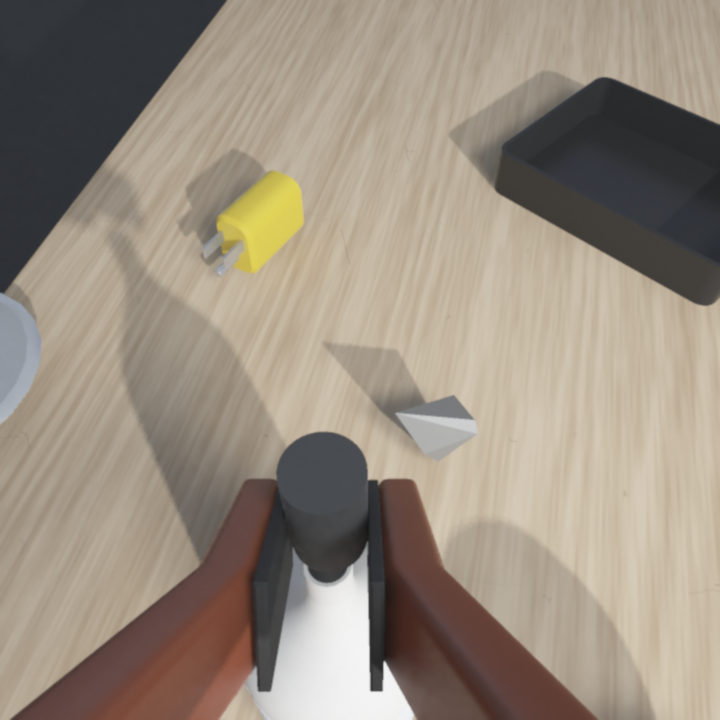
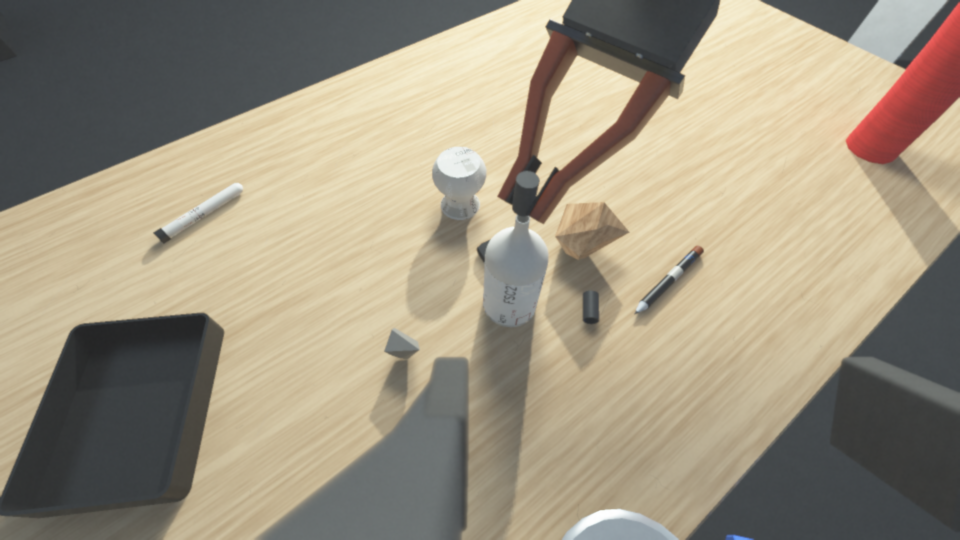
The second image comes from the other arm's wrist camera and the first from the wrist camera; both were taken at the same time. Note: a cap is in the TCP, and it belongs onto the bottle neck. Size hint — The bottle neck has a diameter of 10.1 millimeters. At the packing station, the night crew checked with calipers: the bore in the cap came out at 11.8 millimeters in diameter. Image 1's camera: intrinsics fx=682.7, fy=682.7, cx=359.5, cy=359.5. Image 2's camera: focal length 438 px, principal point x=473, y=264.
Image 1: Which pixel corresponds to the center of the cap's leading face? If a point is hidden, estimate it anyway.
x=329, y=535
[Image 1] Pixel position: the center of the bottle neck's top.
x=327, y=562
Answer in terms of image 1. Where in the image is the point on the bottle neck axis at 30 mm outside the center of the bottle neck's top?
x=320, y=494
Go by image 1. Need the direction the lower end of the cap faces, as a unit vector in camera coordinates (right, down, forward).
[0.01, 0.58, 0.81]
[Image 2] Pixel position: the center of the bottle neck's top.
x=522, y=218
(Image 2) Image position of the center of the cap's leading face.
x=522, y=208
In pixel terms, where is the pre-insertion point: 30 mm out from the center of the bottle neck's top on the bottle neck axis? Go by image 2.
x=527, y=188
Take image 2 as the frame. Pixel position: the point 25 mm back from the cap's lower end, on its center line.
x=527, y=181
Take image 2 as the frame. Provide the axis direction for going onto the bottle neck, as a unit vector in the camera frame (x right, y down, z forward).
[0.00, 0.54, 0.84]
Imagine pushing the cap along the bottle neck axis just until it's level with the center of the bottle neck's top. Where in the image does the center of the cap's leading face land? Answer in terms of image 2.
x=520, y=218
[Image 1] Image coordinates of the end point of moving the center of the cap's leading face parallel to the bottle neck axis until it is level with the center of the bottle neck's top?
x=331, y=557
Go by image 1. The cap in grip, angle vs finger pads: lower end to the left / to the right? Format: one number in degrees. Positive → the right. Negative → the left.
1
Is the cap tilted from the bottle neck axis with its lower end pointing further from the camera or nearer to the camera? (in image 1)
further
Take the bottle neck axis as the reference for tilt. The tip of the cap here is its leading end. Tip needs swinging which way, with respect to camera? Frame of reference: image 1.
Toward the camera.
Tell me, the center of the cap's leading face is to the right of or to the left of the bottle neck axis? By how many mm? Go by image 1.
right, 1 mm
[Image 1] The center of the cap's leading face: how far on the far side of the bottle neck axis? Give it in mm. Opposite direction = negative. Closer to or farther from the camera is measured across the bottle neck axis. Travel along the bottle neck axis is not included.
1
